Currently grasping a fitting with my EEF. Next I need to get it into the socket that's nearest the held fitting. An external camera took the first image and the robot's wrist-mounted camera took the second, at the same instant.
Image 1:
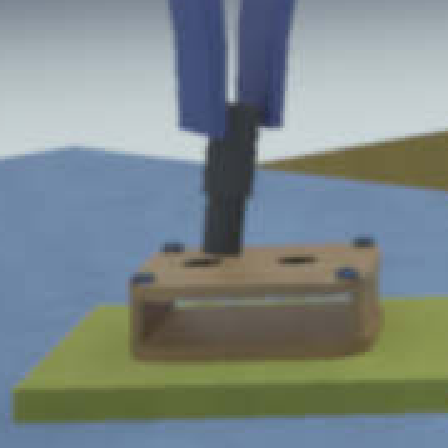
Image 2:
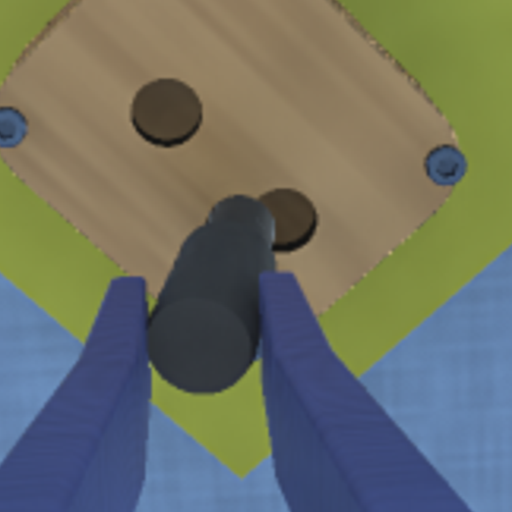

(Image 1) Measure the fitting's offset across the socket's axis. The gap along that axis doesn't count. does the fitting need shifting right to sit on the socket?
no

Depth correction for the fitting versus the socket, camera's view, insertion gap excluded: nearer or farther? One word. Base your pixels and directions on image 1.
nearer

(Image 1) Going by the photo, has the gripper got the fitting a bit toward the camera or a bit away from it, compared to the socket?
A bit away from the camera, 4 mm.

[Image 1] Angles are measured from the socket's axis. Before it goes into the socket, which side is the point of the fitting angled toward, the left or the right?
It's angled toward the left.

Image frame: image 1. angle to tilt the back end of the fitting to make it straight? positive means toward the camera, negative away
+6°

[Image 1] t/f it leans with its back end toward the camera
false

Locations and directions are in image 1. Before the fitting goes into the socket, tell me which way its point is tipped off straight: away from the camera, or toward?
Toward
